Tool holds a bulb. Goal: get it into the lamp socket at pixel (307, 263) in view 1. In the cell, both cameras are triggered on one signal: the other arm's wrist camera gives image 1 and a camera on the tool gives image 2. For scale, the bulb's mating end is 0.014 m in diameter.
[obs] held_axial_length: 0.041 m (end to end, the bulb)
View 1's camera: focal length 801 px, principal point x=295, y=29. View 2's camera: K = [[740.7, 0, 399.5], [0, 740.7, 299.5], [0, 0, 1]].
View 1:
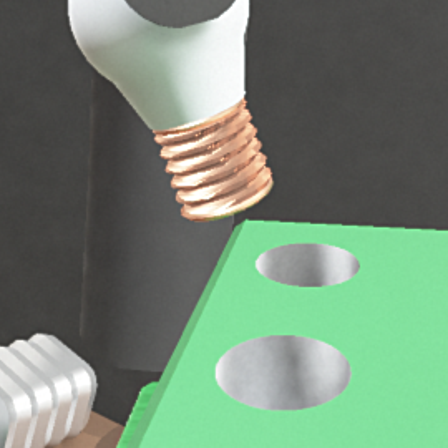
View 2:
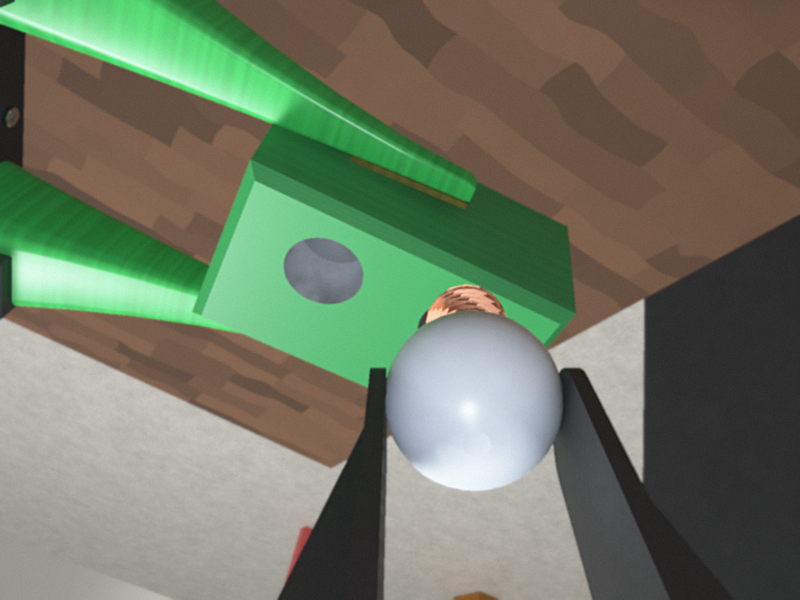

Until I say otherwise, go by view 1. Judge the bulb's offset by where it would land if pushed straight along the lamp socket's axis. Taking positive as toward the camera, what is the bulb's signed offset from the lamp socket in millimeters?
+2 mm
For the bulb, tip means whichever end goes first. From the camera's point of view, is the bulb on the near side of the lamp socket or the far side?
The near side.
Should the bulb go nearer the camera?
No
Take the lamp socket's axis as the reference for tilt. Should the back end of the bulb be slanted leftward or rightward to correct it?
It should be slanted rightward.
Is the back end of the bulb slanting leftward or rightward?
It slants leftward.
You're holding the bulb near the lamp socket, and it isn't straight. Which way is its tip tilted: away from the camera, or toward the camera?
away
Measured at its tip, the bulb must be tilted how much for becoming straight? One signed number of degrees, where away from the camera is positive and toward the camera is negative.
-2°
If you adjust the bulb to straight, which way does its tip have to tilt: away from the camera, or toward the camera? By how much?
Toward the camera, 2 degrees
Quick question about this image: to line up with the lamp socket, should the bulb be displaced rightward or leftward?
It should be displaced rightward.
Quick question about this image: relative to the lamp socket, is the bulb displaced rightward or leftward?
It's displaced leftward.
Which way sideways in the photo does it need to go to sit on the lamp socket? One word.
right
